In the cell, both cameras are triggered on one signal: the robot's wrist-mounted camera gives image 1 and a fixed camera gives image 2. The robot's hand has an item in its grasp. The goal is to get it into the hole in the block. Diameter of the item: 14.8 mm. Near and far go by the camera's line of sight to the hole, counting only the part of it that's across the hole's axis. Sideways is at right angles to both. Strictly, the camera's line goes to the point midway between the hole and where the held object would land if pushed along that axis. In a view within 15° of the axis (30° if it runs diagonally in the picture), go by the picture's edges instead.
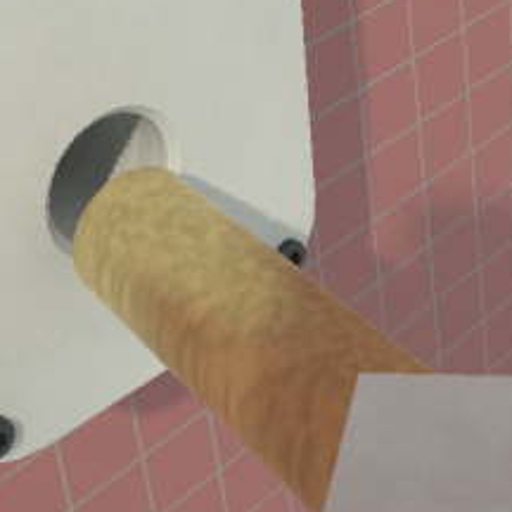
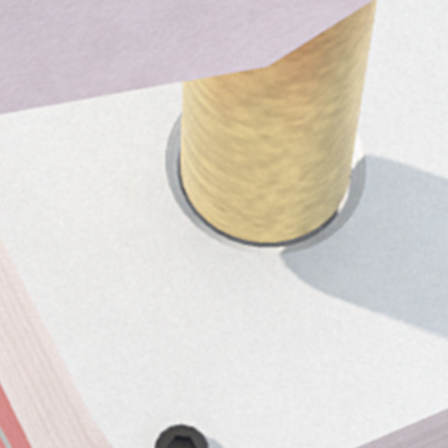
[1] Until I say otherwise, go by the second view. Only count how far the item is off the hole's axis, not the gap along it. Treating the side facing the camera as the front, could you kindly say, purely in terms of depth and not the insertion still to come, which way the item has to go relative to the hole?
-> Toward the back
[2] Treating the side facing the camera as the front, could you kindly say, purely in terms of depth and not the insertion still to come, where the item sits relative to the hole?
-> In front of it
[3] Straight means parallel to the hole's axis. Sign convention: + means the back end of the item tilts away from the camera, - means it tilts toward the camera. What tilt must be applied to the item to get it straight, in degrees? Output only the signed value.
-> +3
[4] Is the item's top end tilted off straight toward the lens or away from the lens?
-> Toward the lens, 3 degrees.
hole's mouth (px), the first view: (116, 183)
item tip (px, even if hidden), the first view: (124, 223)
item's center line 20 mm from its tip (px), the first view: (231, 316)
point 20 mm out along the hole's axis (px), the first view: (232, 263)
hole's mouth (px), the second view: (265, 163)
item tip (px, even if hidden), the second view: (264, 174)
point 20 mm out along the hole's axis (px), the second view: (292, 55)
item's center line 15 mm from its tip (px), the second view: (271, 98)
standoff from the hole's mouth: 3.7 mm
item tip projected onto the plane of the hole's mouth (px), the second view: (260, 192)
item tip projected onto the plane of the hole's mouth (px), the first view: (105, 209)
